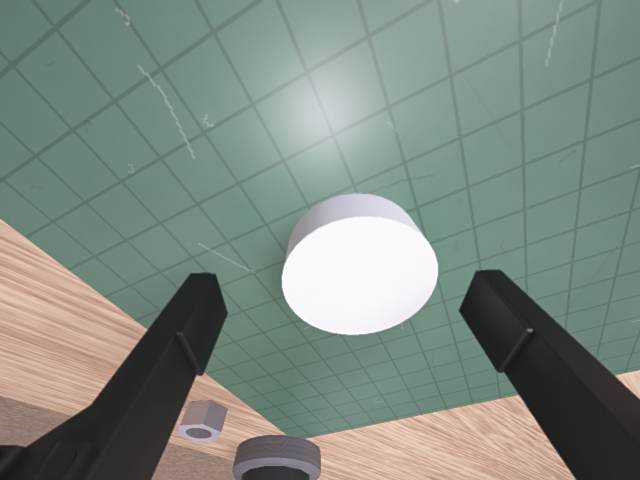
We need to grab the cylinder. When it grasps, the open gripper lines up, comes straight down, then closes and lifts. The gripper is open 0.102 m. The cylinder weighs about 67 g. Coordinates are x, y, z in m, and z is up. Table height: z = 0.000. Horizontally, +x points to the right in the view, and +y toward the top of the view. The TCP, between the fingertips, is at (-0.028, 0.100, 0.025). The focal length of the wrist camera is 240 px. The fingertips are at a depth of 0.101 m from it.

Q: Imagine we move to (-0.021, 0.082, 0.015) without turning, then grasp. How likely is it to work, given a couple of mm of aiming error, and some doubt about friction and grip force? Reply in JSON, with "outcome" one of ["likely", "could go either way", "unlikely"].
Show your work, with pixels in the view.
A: Open fingertips: (251, 304) and (457, 302)
Their height above the table: 0.015 m
Way in: clear.
The fingers overlap it by 0.008 m from their tips.
Width at the pads: 0.062 m
Once gripped, the pads press on it about 15° from head-on.
Weight: about 67 g
Center of mass: (355, 268), 0.019 m horizontally from the middle of where it's gripped
The pads can hold that.
Answer: {"outcome": "likely"}

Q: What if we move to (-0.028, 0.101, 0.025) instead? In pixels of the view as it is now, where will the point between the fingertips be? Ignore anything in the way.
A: (344, 289)

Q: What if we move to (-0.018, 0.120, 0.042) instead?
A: (384, 281)
